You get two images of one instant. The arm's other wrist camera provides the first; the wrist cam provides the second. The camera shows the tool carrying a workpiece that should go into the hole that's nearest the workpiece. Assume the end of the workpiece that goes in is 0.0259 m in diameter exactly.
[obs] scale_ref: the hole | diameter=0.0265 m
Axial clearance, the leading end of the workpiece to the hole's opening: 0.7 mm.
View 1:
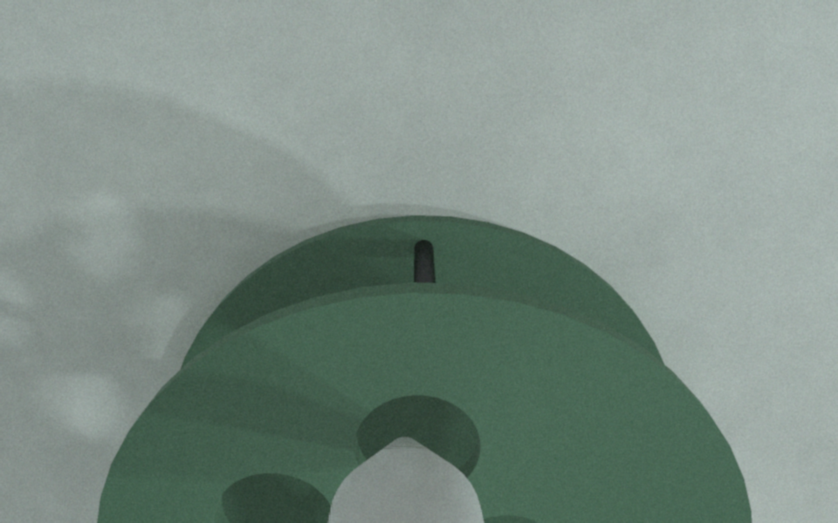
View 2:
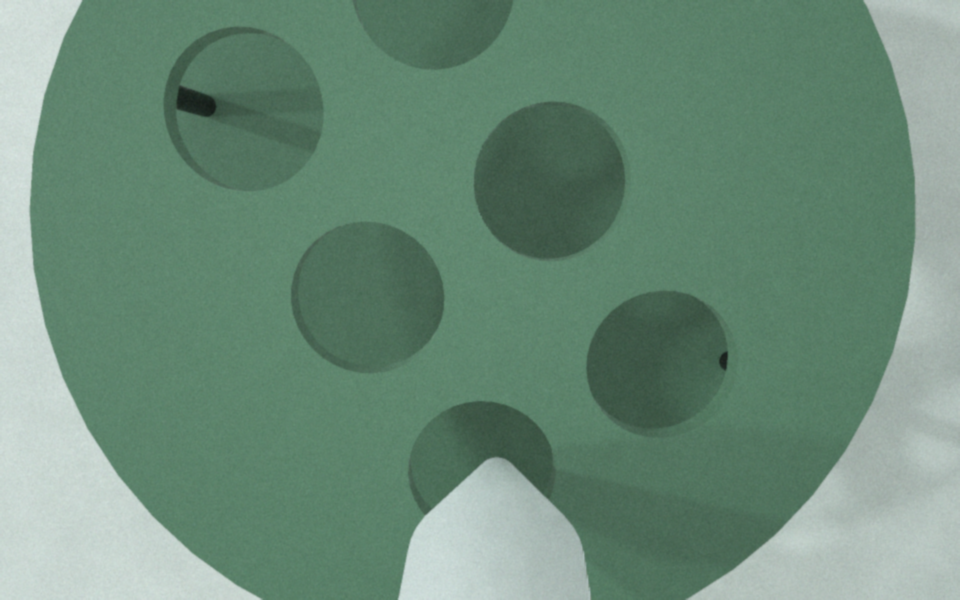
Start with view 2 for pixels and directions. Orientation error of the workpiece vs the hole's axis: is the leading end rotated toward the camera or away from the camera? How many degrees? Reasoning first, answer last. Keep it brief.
If it were straight, the workpiece would be seen about 23° from end-on
It's seen about 34° from end-on
Its back end leans 34 - 23 = 11° away from the camera, so its leading end points toward the camera
So: 11° toward
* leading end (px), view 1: (404, 451)
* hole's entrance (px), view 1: (417, 448)
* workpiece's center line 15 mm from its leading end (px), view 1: (405, 492)
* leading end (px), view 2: (497, 473)
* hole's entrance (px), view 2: (481, 472)
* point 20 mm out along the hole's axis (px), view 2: (482, 525)
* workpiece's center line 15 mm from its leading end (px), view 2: (496, 527)
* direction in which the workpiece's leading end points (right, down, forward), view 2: [0.03, -0.33, 0.94]
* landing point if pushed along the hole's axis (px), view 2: (496, 471)
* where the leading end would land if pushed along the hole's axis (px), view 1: (404, 448)
